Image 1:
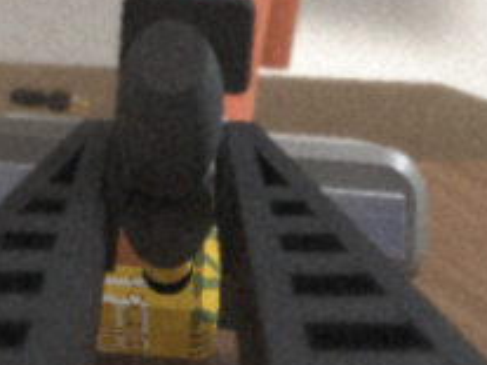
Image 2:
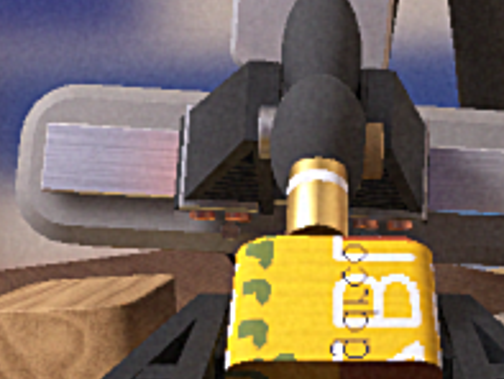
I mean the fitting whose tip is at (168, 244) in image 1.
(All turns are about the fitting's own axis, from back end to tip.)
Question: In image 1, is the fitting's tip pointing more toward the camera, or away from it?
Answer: Away
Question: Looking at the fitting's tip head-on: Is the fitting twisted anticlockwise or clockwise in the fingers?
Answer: Anticlockwise
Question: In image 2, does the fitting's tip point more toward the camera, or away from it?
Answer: Toward
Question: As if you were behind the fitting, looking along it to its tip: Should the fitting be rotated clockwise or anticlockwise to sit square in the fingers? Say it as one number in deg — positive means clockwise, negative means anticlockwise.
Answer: -3.4
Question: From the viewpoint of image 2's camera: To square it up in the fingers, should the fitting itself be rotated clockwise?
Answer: Yes
